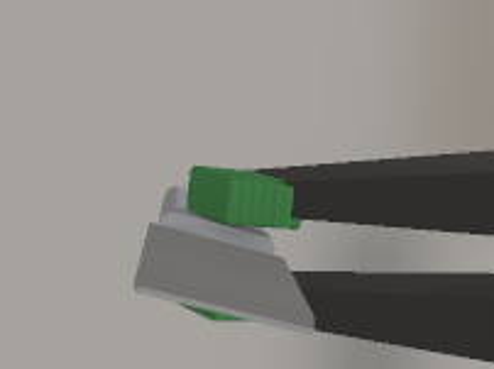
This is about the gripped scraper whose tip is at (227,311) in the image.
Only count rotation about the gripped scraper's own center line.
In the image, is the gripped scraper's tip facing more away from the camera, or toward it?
Toward
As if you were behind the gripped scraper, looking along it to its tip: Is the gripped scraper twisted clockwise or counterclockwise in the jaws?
Counterclockwise
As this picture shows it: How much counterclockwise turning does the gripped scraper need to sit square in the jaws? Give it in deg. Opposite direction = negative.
9
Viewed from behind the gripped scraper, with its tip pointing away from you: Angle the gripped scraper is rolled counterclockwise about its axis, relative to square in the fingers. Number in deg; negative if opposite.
9
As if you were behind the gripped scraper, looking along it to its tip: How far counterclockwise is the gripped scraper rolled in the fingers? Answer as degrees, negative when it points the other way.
9
